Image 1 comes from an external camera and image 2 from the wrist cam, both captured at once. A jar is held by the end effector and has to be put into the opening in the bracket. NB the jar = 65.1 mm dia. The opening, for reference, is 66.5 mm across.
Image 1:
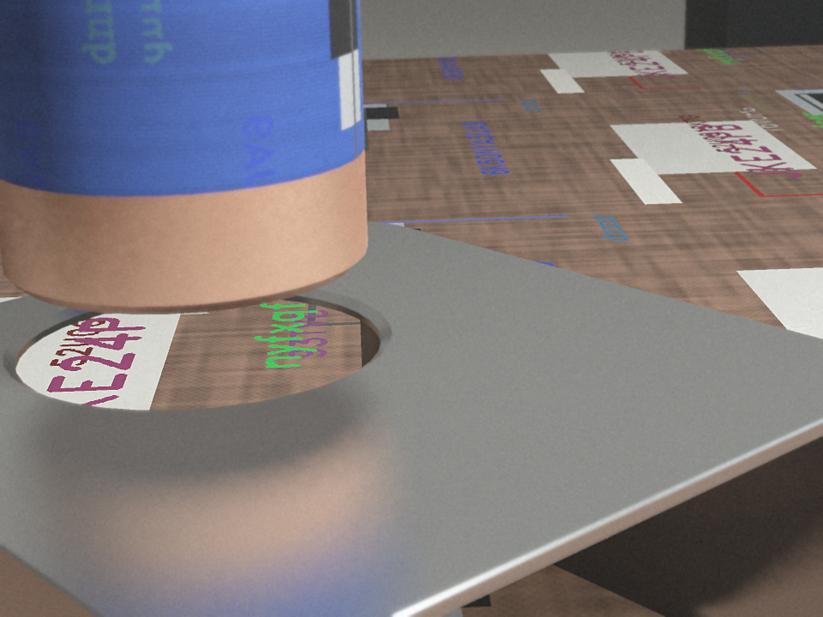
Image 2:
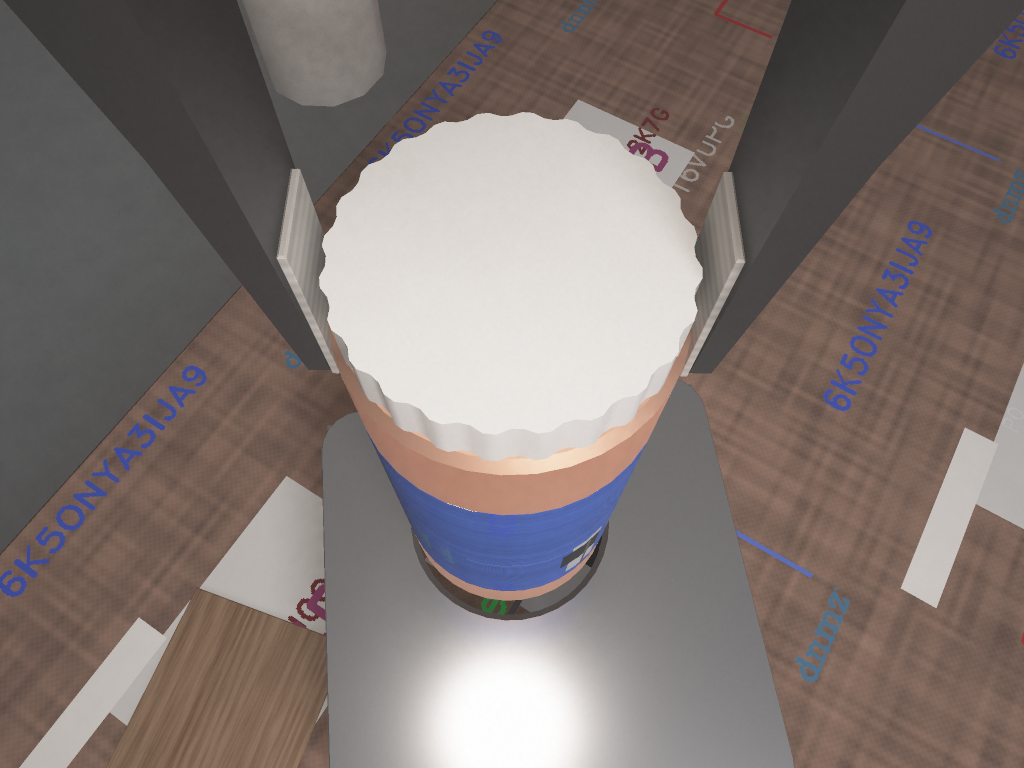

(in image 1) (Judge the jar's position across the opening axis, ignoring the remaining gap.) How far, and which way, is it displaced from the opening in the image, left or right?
1.1 mm left

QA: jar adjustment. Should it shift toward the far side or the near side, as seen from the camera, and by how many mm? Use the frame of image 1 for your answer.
Near side, 0.9 mm
